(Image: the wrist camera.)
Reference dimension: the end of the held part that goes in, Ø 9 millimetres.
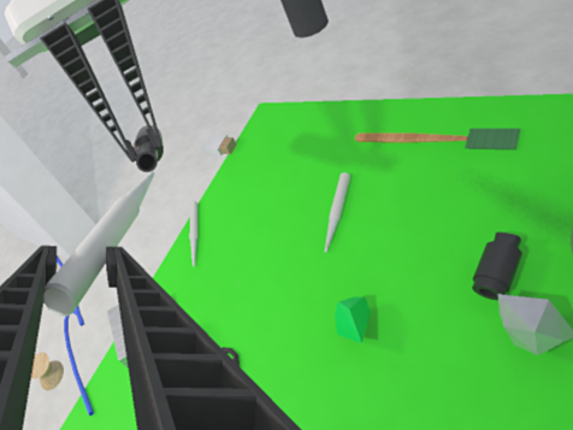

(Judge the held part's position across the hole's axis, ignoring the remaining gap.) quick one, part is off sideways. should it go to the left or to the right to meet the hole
to the left
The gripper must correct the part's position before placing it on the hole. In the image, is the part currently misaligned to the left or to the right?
To the right
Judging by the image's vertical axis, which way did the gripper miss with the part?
Up
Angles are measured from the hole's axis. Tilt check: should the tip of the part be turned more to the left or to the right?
left
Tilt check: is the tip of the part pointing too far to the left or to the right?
right
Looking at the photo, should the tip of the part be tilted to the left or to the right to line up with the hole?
To the left.
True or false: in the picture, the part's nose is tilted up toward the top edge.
True
